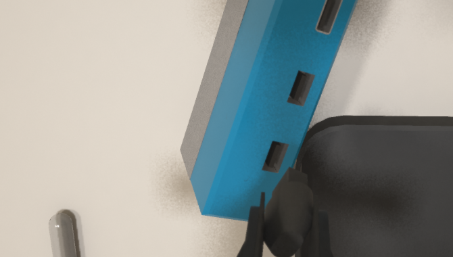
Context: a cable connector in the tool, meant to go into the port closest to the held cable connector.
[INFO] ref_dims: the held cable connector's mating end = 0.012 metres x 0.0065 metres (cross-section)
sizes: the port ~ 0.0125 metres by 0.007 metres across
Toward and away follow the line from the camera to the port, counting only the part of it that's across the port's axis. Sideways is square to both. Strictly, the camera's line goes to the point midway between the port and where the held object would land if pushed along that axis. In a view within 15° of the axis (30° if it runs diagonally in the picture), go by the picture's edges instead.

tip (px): (289, 183)
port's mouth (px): (275, 157)
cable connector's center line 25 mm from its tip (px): (287, 242)
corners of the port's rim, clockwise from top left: (272, 140), (289, 144), (278, 173), (261, 170)
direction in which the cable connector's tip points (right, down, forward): [0.03, -0.56, 0.83]
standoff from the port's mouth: 30 mm
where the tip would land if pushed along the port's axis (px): (263, 145)
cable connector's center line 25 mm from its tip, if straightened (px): (319, 226)
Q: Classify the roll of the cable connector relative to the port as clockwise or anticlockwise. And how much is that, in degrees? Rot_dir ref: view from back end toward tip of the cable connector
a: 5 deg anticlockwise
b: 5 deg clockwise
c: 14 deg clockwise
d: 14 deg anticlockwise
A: b
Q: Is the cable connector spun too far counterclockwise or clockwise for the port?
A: Clockwise
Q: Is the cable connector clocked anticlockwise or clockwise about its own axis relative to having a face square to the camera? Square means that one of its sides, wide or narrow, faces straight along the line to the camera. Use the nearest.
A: clockwise
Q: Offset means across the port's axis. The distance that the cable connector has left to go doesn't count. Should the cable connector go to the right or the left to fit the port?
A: It should go to the right.
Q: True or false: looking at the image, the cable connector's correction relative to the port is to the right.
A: True
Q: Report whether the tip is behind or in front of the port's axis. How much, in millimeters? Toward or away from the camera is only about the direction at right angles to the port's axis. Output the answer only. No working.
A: in front, 7 mm
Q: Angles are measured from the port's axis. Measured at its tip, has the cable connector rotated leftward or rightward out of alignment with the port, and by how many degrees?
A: Rightward, 23°
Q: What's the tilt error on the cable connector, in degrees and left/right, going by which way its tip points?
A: 23° right
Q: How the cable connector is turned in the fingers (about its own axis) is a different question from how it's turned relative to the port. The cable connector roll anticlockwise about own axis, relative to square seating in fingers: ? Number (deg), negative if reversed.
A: -25
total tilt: 23 deg
